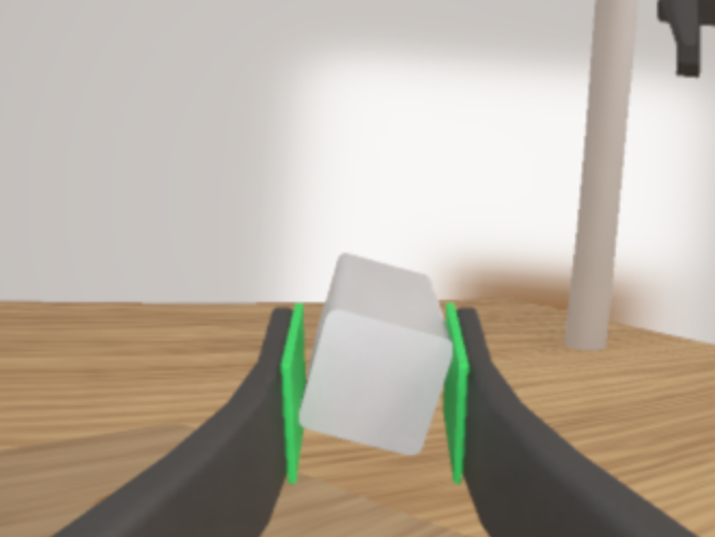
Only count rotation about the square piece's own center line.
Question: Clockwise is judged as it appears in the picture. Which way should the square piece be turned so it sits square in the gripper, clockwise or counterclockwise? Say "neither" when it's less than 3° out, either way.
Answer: counterclockwise

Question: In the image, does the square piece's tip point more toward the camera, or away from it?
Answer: away

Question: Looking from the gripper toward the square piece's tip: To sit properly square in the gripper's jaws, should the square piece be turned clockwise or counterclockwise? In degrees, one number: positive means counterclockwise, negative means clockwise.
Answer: 16

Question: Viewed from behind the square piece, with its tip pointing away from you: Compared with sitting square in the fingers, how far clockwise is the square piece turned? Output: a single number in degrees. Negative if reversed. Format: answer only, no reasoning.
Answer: 16
